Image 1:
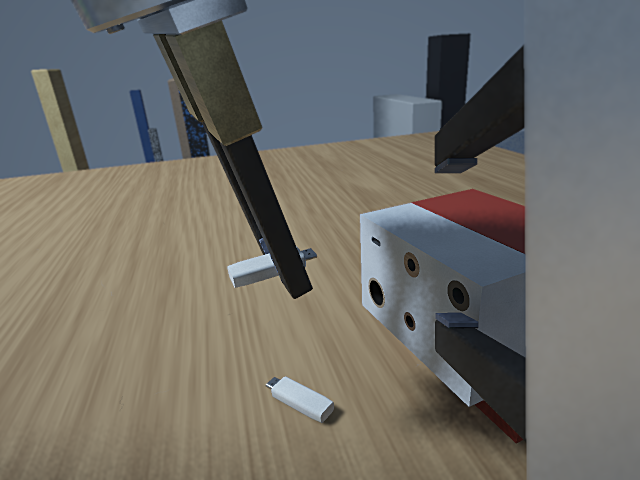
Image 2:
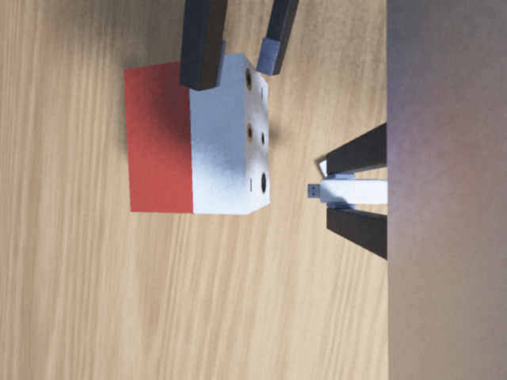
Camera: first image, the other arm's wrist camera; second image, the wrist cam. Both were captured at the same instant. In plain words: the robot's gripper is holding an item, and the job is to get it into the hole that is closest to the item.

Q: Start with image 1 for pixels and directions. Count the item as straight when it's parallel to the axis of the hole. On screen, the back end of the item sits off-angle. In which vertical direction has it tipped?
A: Down
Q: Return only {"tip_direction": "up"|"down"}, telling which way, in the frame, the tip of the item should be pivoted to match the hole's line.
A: {"tip_direction": "down"}
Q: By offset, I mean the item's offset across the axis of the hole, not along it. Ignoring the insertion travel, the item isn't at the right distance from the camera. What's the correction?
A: Bring it closer to the camera.
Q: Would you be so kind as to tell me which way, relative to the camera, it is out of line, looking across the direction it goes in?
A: Away from the camera
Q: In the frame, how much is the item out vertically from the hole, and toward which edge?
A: 2 mm, toward the top edge
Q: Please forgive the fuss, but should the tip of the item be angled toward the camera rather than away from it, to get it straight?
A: No
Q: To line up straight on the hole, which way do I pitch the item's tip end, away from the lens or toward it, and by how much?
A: Away from the lens, 2°
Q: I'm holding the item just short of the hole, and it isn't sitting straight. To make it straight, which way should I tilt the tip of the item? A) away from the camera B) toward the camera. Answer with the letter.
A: A
